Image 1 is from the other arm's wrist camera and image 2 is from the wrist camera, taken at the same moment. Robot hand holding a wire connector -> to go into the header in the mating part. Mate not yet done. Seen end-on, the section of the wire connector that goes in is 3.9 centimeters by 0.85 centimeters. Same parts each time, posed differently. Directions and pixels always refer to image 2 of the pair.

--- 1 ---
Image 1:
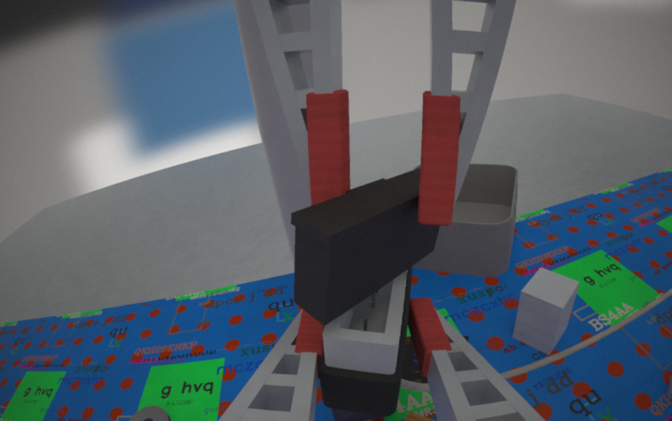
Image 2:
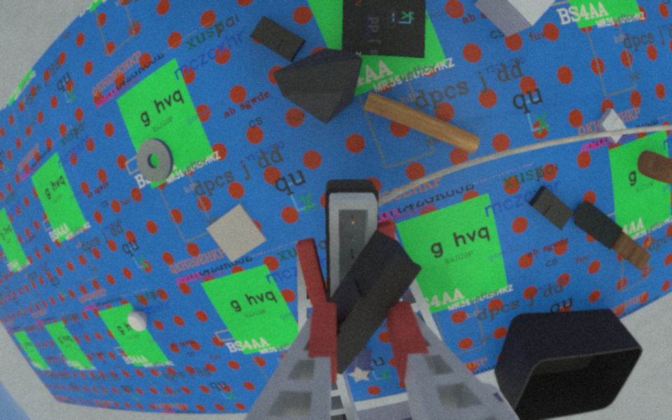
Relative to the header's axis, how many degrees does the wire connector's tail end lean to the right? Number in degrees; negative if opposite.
7

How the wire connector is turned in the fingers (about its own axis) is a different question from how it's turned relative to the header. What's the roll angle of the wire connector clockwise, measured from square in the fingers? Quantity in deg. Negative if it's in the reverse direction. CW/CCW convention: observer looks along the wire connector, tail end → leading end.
31

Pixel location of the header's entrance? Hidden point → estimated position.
(352, 268)

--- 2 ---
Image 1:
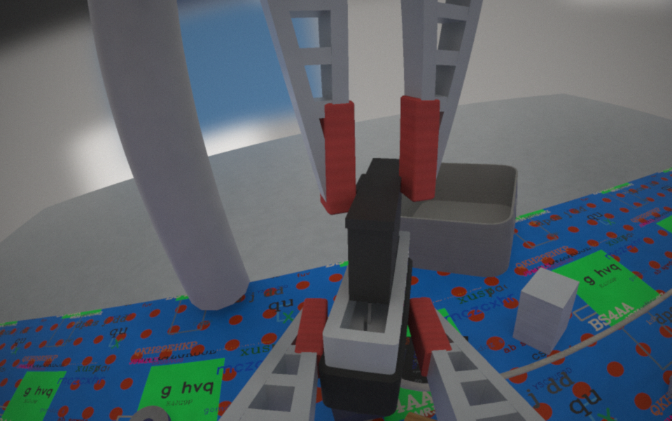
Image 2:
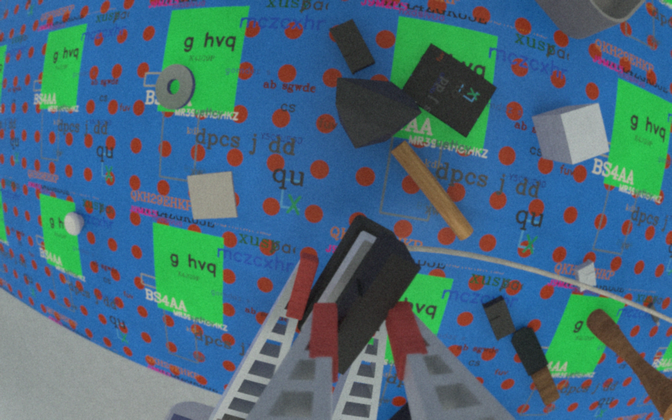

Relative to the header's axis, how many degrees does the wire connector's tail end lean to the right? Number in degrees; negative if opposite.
0

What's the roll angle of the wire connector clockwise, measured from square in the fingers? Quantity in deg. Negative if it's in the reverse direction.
29

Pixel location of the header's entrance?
(348, 305)

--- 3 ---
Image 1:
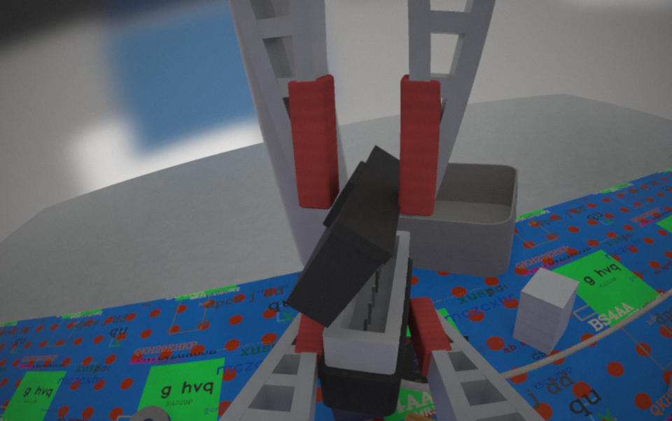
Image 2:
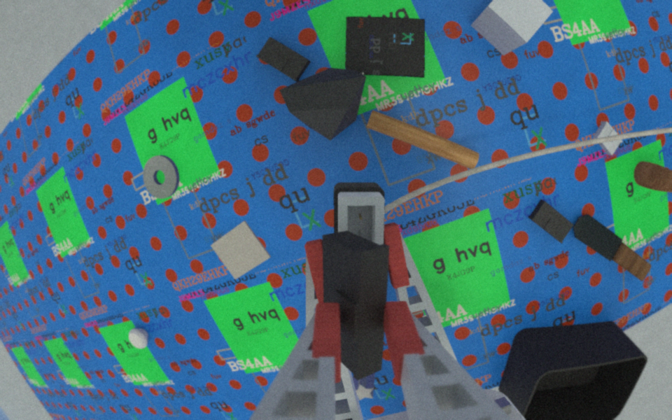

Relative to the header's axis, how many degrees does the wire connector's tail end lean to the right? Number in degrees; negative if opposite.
31

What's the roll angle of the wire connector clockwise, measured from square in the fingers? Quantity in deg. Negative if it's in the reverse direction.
0

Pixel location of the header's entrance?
(360, 264)
